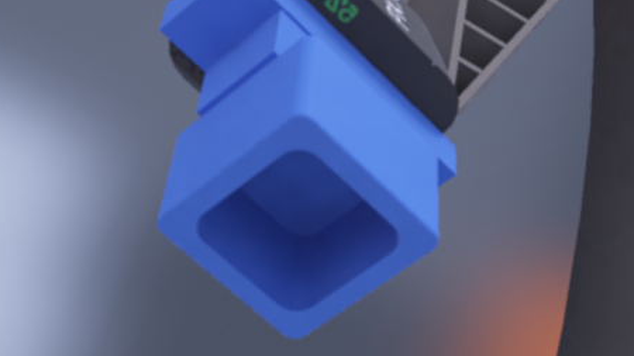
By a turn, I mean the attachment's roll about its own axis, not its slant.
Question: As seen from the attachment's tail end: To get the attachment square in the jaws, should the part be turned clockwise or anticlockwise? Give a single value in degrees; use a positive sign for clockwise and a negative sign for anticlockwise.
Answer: 16

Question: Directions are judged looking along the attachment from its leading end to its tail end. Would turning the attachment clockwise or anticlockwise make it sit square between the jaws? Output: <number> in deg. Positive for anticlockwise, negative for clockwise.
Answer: 16

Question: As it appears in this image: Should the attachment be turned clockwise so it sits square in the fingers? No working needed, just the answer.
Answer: no

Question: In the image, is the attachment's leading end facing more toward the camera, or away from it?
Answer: toward

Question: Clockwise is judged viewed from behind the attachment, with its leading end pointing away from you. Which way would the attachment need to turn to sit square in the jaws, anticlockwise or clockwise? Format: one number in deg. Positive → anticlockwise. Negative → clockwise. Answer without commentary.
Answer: -16
